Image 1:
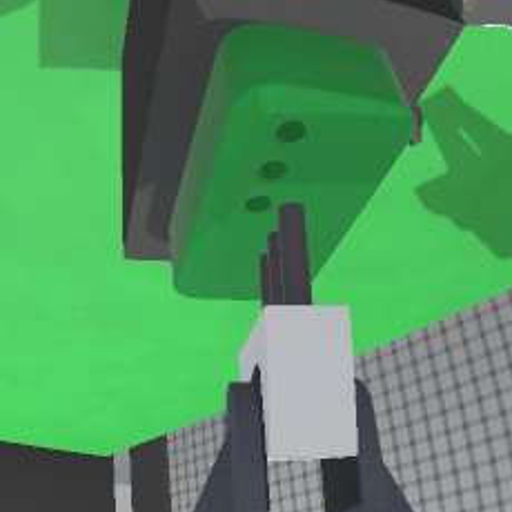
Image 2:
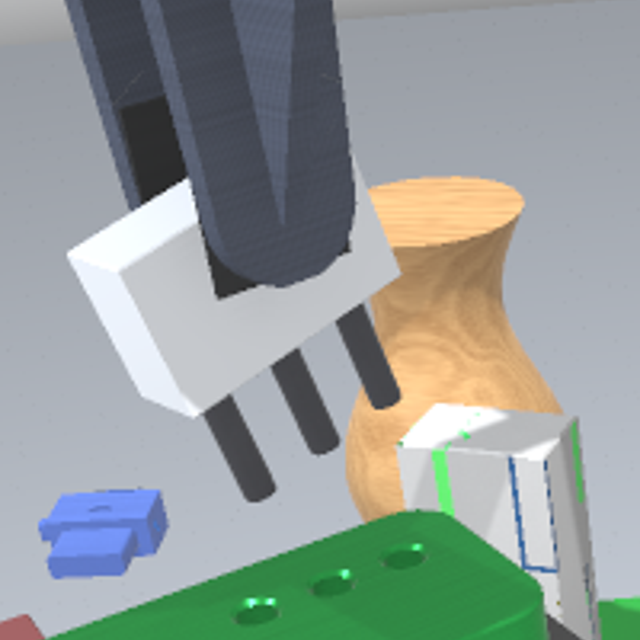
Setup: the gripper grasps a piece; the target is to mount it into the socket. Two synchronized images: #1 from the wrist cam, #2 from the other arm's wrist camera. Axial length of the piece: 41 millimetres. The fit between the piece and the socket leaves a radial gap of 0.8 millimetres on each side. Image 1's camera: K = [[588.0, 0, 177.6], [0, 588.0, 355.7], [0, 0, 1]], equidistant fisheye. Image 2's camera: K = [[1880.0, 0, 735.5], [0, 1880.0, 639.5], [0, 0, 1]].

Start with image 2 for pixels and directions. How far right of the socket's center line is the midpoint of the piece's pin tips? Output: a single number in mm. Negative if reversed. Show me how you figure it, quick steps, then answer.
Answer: Leading end at (325, 445), socket at (331, 583)
Gap along the axis ≈ 19.9 mm
Pushed straight in, it lands at (347, 564)
Its miss has a component of 19.1 px right
Scale that way ≈ 6.88 px/mm
Offset = 19.1 / 6.88 = 2.8 mm
=> +2.8
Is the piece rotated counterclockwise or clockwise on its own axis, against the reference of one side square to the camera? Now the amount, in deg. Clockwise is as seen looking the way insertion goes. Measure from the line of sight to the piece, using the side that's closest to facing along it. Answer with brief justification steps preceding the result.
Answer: Across its leading end, its midline runs from (249, 501) to (397, 392)
Square to the camera, that would run from (232, 485) to (416, 406)
So it's rolled about 25° counterclockwise
=> counterclockwise, 25 degrees
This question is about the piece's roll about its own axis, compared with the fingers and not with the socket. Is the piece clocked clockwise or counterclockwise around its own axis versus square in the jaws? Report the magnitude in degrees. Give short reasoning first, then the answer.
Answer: Across its leading end, its midline runs from (249, 501) to (397, 392)
Square in the fingers, that would run from (249, 501) to (397, 392)
So it's rolled about 0°
=> 0 degrees
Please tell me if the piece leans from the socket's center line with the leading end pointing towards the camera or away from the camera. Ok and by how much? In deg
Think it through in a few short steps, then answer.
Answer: If it were straight, the piece would be seen about 64° from end-on
It's seen about 61° from end-on
Its tail end leans 64 - 61 = 3° towards the camera, so its leading end points away from the camera
=> away, 3 degrees
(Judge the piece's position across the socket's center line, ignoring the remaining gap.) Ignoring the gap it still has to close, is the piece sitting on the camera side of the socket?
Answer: No
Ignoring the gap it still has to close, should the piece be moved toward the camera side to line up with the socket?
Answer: Yes
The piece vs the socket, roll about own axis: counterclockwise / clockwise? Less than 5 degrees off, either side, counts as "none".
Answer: counterclockwise
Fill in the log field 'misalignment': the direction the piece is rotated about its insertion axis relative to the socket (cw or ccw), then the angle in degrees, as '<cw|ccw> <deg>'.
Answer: ccw 10
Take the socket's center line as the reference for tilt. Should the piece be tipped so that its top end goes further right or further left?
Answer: right
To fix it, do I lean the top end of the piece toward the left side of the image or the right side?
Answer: Right side
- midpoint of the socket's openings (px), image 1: (274, 172)
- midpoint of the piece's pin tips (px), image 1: (279, 235)
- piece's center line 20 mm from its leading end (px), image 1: (286, 339)
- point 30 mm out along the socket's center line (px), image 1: (297, 294)
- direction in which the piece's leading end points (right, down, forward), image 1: [-0.01, -0.98, 0.19]
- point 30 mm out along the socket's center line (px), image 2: (295, 397)
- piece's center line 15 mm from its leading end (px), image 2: (284, 358)
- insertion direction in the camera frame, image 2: [0.05, 0.84, 0.54]
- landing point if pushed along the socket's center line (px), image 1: (264, 157)
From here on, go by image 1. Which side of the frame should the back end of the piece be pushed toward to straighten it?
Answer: Right
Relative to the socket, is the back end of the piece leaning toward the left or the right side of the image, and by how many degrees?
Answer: Toward the left side, 6 degrees
